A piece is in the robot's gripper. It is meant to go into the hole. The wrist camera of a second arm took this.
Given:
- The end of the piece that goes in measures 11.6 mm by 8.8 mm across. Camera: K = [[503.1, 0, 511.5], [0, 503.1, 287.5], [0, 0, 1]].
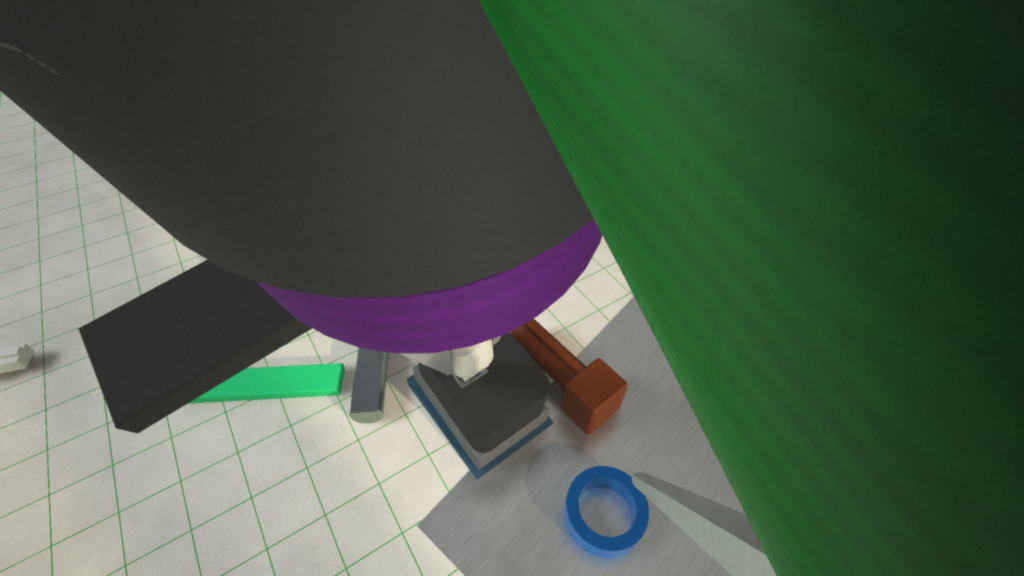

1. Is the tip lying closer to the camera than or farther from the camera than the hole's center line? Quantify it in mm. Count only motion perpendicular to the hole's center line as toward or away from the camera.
closer, 1.6 mm

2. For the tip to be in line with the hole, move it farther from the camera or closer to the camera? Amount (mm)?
farther, 1.6 mm

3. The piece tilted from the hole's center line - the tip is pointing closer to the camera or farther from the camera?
farther

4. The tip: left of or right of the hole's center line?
right

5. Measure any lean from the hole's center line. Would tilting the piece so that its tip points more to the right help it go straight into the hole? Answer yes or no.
no

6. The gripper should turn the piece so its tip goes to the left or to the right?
So the tip goes to the left.

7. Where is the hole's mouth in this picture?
(469, 372)

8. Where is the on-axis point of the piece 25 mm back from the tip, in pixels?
(468, 348)

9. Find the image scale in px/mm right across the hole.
2.3

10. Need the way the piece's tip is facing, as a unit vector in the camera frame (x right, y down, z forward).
[0.00, 0.42, 0.91]

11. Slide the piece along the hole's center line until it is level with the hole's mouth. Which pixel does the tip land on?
(472, 376)
